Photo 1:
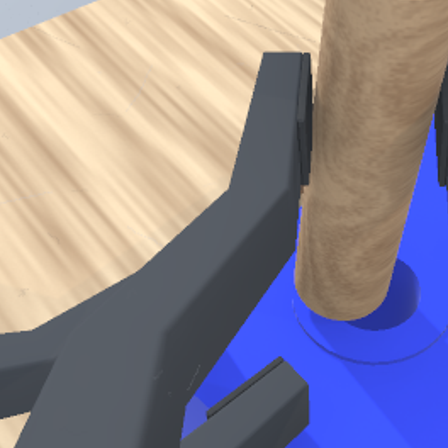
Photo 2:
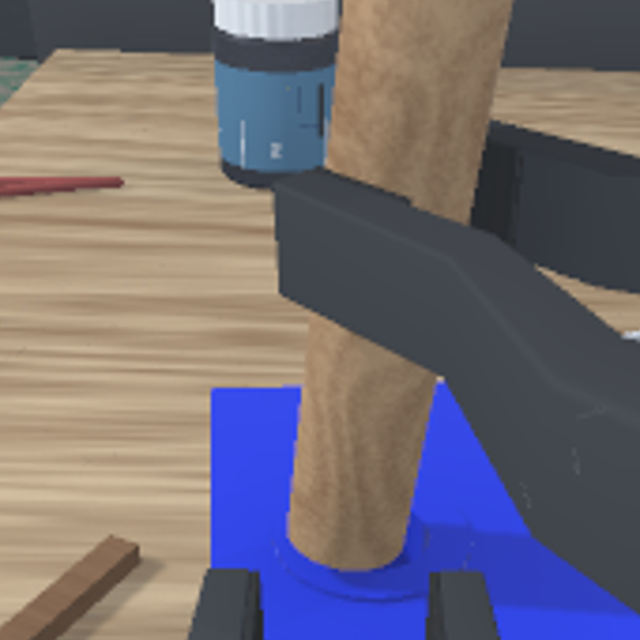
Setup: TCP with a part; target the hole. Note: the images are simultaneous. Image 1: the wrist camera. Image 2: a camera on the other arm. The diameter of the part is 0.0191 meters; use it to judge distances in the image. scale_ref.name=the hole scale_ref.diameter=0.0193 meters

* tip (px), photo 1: (341, 278)
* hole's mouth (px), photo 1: (373, 289)
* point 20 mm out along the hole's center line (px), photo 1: (379, 227)
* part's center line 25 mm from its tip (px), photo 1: (355, 204)
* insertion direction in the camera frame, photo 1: [-0.07, 0.73, 0.68]
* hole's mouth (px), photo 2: (372, 534)
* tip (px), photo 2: (345, 533)
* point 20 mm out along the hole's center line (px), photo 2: (377, 430)
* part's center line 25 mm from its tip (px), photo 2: (367, 396)
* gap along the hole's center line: 4 mm
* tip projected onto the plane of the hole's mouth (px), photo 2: (345, 551)
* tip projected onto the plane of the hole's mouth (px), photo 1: (341, 288)
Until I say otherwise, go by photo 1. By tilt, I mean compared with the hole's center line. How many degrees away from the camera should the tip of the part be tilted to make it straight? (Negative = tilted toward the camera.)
-4.5°
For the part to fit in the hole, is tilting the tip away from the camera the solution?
No
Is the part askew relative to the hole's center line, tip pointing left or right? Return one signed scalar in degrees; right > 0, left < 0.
-4.4
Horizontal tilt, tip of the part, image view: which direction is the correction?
Right
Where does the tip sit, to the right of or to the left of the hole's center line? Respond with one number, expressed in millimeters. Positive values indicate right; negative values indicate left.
-7
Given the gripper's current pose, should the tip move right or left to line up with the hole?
right
